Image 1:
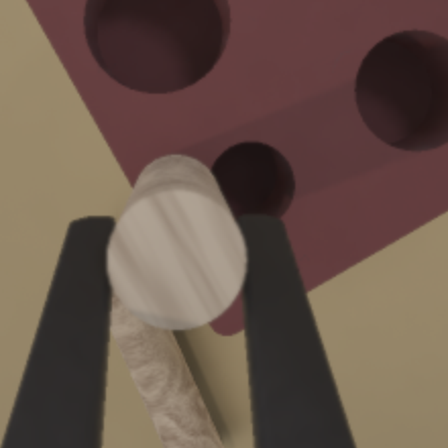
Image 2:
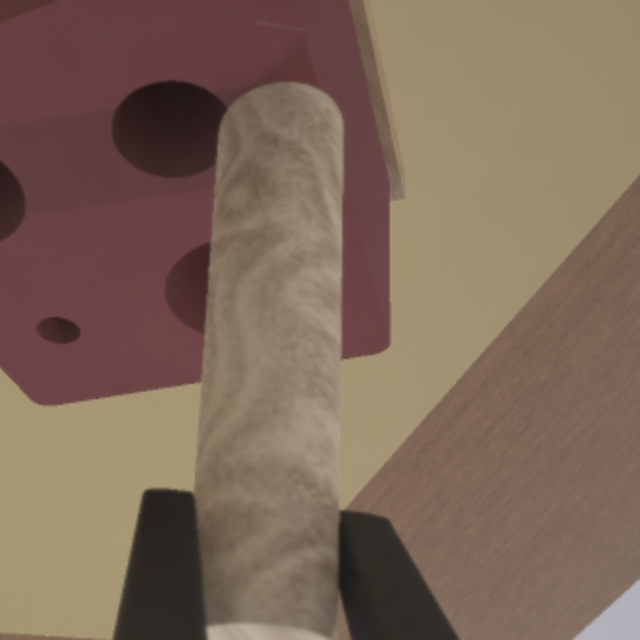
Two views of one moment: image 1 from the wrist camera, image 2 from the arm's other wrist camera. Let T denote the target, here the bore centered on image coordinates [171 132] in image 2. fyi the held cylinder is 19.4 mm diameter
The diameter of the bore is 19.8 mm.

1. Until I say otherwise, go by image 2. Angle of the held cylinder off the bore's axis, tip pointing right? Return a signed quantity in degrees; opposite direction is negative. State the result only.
0
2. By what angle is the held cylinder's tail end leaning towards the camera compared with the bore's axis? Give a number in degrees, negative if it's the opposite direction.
0
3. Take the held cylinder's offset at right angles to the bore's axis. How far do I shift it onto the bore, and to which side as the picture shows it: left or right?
17.3 mm to the left
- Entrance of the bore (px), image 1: (251, 185)
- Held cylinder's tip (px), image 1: (176, 197)
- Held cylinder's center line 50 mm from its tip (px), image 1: (176, 226)
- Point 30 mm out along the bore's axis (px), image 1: (263, 197)
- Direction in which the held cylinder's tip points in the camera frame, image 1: [0.00, 0.05, 1.00]
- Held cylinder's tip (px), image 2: (280, 133)
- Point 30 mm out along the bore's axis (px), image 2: (157, 286)
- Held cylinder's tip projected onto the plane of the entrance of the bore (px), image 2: (280, 132)
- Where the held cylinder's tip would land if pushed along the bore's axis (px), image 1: (176, 197)
